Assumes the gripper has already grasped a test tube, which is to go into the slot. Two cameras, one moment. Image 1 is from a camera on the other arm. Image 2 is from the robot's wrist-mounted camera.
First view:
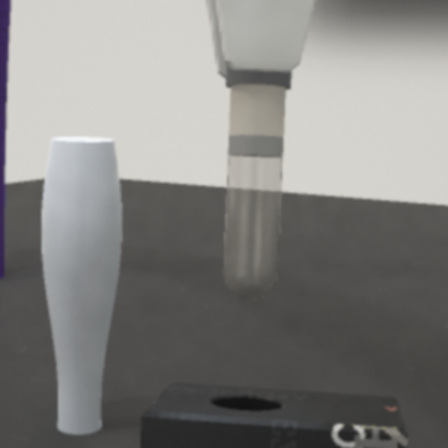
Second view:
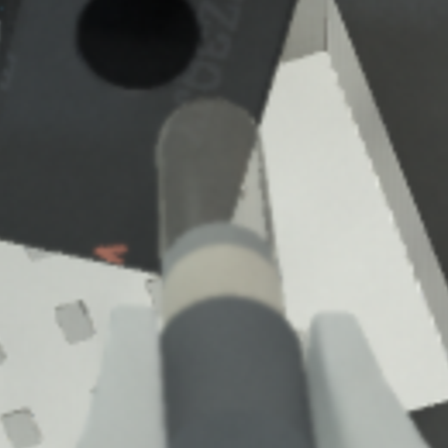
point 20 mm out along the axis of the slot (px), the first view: (252, 264)
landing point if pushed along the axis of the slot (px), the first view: (245, 395)
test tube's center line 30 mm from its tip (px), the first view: (257, 97)
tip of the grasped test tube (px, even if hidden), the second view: (208, 126)
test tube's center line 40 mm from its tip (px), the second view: (234, 441)
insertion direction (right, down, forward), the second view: [0.00, -0.31, 0.95]
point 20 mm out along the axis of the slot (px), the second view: (141, 154)

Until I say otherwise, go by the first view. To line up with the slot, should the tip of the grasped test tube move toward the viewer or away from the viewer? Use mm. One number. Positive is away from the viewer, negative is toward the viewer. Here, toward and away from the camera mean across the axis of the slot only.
-5

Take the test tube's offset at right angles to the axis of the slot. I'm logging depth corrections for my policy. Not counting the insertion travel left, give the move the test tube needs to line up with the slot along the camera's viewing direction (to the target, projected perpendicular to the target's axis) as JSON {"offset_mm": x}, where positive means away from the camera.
{"offset_mm": -5}
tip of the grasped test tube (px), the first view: (249, 298)
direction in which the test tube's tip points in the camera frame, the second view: [0.00, -0.31, 0.95]
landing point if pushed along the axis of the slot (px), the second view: (201, 43)
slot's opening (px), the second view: (138, 36)
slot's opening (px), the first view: (247, 402)
